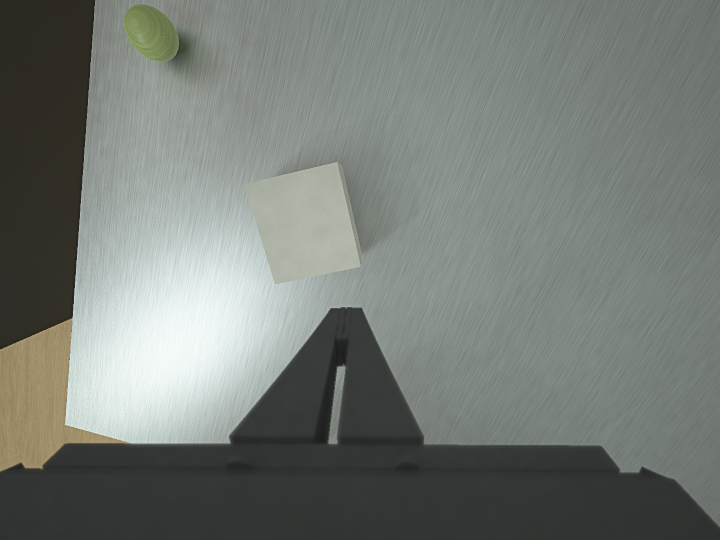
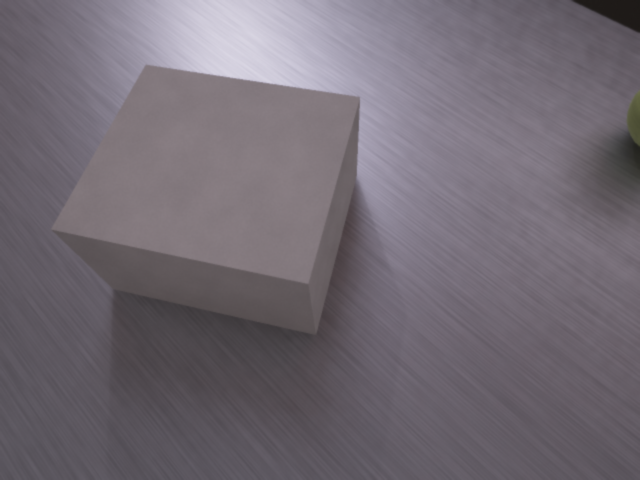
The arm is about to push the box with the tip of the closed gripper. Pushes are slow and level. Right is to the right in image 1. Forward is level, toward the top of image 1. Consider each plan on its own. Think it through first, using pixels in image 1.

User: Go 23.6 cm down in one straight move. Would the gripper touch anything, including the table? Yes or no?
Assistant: Path of the gripper's tip: [347, 319] to [360, 236]
Height above the table: 24.4 cm to 0.8 cm
After 18.3 cm, a finger hits the box at [357, 249].
Answer: Yes

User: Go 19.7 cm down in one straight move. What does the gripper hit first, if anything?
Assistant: Path of the gripper's tip: [347, 319] to [359, 241]
Height above the table: 24.4 cm to 4.7 cm
After 18.2 cm, a finger hits the box at [357, 249].
Answer: The box

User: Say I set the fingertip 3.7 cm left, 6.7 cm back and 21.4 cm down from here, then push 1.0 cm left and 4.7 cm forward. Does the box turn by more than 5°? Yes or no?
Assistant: Center of mass: [309, 223]
Path: [329, 294] to [319, 256]
The line of the push goes through the center of mass.
That leaves almost no lever to turn it.
Answer: No
